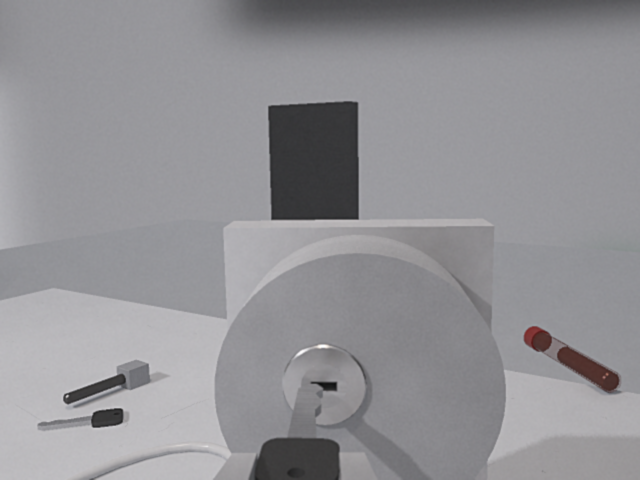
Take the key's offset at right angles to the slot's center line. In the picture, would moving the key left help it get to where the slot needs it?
No
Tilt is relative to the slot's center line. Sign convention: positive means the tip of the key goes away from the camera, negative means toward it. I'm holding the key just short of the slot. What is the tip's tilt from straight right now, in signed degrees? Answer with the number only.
-3
